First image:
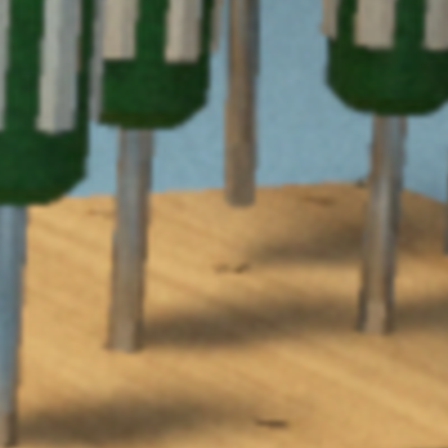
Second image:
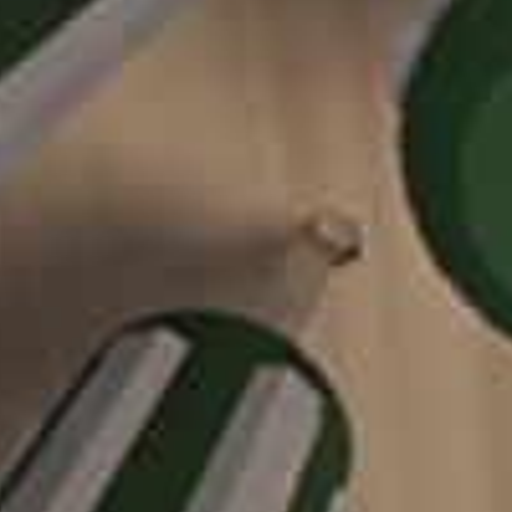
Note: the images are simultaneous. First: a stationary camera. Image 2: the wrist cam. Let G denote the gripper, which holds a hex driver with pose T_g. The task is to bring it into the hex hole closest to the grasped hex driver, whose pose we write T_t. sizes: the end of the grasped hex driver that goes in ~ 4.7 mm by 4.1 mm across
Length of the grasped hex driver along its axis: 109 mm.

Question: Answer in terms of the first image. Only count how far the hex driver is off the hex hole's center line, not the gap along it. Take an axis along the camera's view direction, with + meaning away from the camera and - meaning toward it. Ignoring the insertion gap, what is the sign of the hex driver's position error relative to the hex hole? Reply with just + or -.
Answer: -
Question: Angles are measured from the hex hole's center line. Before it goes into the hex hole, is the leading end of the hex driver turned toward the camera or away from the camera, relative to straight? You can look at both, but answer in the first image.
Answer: away
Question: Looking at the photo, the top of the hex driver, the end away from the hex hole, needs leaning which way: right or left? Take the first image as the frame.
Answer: right
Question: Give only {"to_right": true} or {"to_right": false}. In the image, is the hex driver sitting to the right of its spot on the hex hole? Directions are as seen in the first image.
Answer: {"to_right": true}
